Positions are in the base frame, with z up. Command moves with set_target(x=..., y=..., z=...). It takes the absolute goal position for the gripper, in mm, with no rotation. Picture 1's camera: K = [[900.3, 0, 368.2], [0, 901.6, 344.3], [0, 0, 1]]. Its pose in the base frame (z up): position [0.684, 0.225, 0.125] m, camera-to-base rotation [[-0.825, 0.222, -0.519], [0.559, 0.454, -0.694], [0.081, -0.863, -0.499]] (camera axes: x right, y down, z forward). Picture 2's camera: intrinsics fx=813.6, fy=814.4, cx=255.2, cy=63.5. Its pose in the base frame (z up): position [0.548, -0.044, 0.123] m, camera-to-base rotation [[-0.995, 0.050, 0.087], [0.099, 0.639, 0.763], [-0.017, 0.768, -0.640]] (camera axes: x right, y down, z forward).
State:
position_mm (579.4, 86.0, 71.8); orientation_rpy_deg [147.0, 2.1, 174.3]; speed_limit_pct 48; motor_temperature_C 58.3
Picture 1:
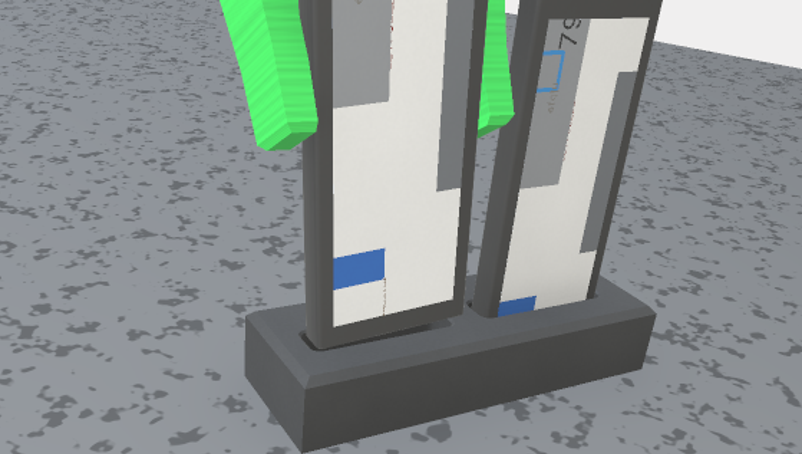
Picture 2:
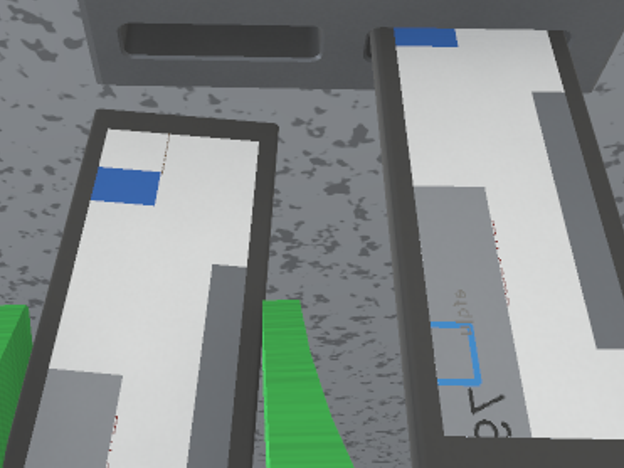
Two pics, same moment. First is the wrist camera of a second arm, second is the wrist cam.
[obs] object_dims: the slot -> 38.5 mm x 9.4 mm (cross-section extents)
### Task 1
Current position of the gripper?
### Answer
(579.4, 86.0, 71.8)
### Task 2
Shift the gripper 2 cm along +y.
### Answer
set_target(x=579.4, y=106.0, z=71.8)
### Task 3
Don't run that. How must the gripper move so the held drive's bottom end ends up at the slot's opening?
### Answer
set_target(x=571.2, y=72.6, z=62.2)
